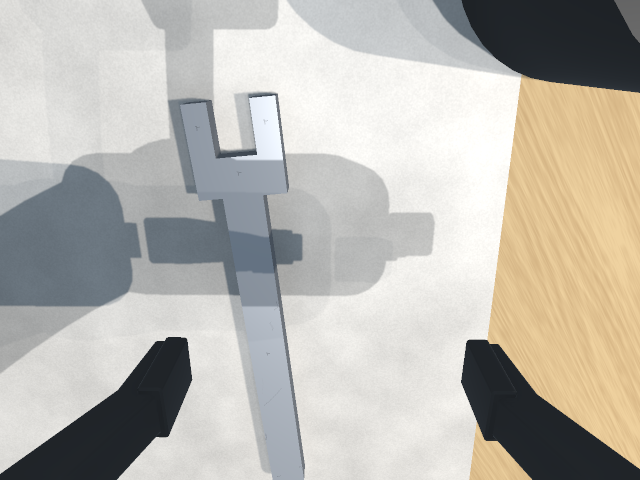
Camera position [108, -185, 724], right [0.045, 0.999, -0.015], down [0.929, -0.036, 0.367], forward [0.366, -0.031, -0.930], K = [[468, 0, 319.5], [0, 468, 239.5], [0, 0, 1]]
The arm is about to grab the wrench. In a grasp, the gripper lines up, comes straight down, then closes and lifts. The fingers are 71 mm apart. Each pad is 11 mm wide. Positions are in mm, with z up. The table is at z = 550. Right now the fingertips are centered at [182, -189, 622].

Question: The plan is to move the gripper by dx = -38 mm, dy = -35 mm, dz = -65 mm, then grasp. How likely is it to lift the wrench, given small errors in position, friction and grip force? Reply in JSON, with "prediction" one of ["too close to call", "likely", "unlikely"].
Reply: {"prediction": "too close to call"}

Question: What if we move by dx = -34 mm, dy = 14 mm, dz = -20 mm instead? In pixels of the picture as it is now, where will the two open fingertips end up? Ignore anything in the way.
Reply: [243, 208] and [505, 209]
